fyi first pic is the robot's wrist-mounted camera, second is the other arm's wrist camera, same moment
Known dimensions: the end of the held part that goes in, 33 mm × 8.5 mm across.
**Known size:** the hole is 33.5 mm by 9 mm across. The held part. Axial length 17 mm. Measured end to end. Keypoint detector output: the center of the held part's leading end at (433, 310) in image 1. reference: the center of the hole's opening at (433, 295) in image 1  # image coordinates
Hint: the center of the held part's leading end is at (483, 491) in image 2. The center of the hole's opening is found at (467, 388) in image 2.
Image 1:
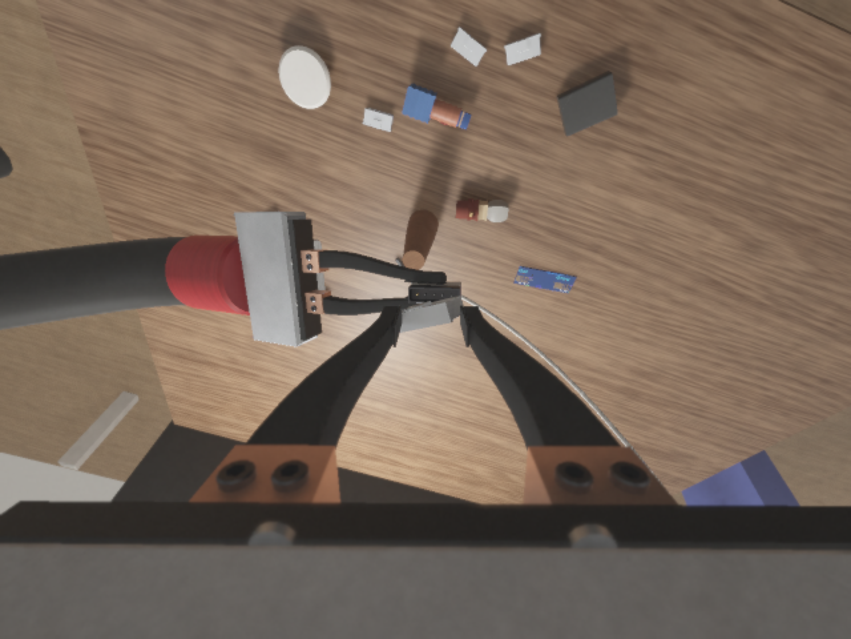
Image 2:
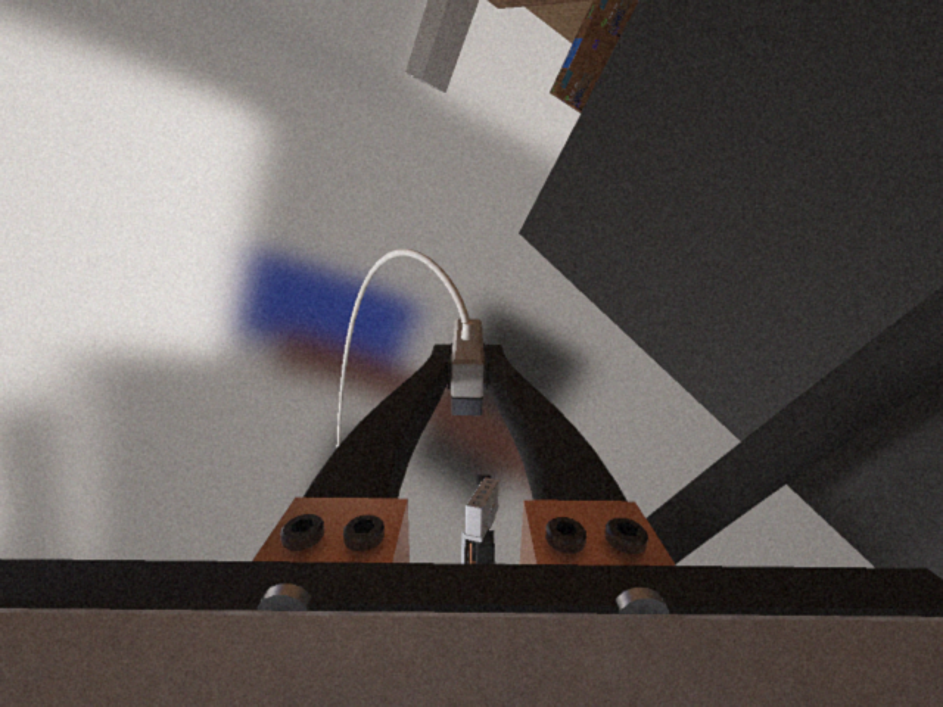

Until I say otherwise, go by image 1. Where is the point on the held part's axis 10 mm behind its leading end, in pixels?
(423, 315)

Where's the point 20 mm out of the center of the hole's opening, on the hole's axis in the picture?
(429, 302)

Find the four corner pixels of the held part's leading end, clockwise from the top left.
(404, 308), (461, 295), (466, 312), (409, 324)

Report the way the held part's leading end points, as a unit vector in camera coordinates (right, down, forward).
[0.51, -0.26, 0.82]

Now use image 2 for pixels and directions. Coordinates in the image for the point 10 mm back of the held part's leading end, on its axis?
(483, 509)

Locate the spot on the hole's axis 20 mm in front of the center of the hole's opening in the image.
(466, 426)

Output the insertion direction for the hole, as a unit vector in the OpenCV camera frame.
[0.02, -0.87, -0.49]

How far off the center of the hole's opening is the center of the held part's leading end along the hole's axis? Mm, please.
71.8 mm

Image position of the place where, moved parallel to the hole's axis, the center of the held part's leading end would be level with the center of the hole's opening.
(488, 376)

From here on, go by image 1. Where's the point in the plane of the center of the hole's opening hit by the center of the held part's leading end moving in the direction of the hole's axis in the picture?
(447, 282)

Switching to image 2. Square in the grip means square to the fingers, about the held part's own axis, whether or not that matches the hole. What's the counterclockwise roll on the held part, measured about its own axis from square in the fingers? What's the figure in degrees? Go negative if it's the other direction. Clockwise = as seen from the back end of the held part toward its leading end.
19.0

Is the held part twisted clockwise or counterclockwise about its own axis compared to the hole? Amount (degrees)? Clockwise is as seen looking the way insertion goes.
18.9° counterclockwise

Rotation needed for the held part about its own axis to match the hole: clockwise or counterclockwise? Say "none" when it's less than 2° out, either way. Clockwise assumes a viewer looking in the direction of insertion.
clockwise

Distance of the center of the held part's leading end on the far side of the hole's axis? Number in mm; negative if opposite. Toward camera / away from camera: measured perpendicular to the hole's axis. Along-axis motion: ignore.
9.6

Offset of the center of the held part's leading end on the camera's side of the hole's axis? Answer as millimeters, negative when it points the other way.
-9.6

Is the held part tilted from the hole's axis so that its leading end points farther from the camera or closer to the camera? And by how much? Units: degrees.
21.9° farther

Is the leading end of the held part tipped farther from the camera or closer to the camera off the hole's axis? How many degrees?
21.9° farther

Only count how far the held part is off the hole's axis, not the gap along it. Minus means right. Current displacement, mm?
-9.0 mm

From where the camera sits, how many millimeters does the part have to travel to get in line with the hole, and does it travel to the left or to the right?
9.0 mm, to the left
